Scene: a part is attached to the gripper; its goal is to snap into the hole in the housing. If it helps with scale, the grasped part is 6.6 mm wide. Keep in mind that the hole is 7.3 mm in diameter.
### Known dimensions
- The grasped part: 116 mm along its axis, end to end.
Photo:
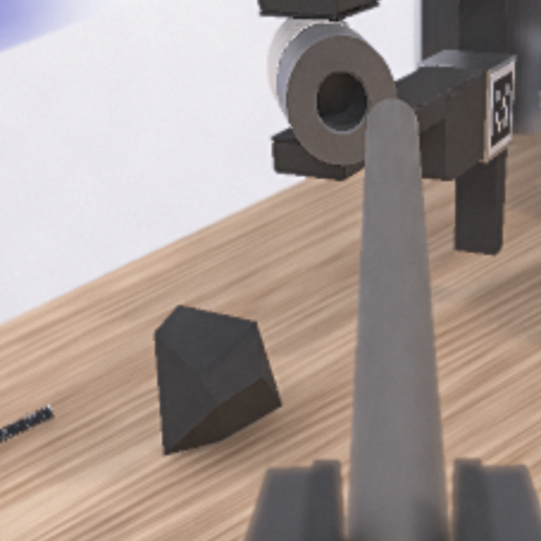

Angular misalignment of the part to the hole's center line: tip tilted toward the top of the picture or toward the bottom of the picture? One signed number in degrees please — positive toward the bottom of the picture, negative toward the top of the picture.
-2

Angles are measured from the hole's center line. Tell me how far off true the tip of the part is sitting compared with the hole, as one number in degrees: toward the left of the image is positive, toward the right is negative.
-12°

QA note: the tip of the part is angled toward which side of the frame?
Right

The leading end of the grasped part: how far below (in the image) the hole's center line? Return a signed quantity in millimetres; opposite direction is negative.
-0.6

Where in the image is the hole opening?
(342, 102)

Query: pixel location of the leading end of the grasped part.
(392, 127)

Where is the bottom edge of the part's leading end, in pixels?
(392, 156)

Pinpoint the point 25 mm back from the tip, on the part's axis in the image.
(393, 194)

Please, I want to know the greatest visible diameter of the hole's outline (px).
59

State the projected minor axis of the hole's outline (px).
50

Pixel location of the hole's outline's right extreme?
(367, 101)

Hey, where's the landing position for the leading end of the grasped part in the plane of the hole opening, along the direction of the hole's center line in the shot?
(365, 96)

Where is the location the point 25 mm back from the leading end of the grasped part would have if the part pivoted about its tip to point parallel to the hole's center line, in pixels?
(439, 182)

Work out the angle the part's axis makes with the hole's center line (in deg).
12
